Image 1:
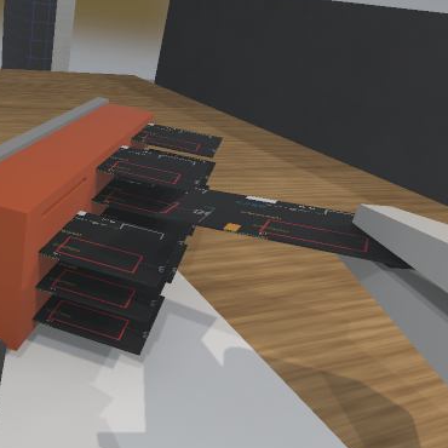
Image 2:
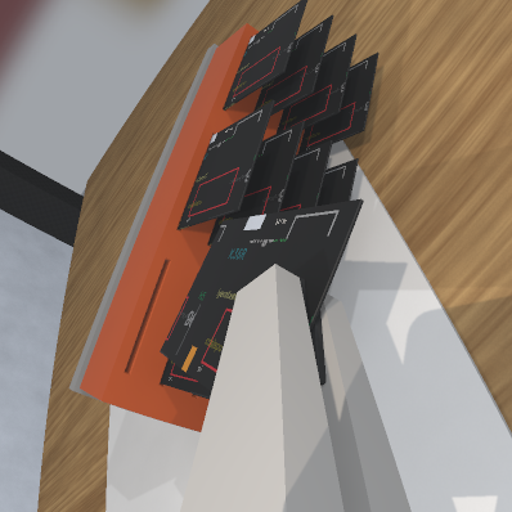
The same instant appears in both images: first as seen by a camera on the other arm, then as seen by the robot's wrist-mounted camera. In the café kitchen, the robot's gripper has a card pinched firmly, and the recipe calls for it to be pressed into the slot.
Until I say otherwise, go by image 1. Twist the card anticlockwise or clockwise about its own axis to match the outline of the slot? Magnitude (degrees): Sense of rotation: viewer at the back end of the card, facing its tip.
anticlockwise, 3°
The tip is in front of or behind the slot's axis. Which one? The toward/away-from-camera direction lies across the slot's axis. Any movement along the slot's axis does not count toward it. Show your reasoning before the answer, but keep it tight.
Image 1: tip at [176, 200], slot at [66, 195]
Image 2: tip at [192, 286], slot at [148, 315]
Let g be the gap along the axis, d the offset away from image 1's camera, and s the offset downward in image 1
s ≈ -9.3 mm
In image 1 it looks 47.4 mm out along the axis: 0.95 g + 0.3 d + 0.01 s = 47.4
In image 2 it looks -11.4 mm across the axis (down is positive): -0.76 d + 0.65 s = -11.4
Solving: g = 47.8 mm, d = 7.0 mm
Final answer: behind
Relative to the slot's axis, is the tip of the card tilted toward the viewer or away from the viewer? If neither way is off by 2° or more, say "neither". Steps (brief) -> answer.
If it were straight, the card would be seen about 84° from end-on
It's seen about 73° from end-on
Its back end leans 84 - 73 = 11° toward the viewer, so its tip points away from the viewer
Final answer: away
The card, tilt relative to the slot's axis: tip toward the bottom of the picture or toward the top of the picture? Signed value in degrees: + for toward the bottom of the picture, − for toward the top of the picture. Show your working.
Tip at [176, 200]
50 mm back along its center line: [297, 222]
If it were straight, that would be at [295, 228]
The difference has a component of 6.0 px toward the top of the picture
At about 2.55 px/mm, that's 6.0 / 2.55 = 2.4 mm
Its back end leans asin(2.4 / 50) = 3° that way, so its tip points toward the bottom of the picture
Final answer: +3
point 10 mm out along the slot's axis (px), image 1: [86, 200]
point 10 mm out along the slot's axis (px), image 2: [156, 315]
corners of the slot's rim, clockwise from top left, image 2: [166, 259], [169, 261], [129, 372], [125, 371]
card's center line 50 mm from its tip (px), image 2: [248, 298]
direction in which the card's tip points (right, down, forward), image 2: [-0.39, 0.16, 0.90]
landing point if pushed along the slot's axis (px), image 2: [143, 289]
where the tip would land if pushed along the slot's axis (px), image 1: [75, 176]
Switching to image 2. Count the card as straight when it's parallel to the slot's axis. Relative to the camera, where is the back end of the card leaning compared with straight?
Toward the camera
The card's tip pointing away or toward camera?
away
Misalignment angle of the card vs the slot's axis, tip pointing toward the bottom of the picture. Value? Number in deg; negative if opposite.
-6
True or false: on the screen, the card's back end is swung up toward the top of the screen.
False
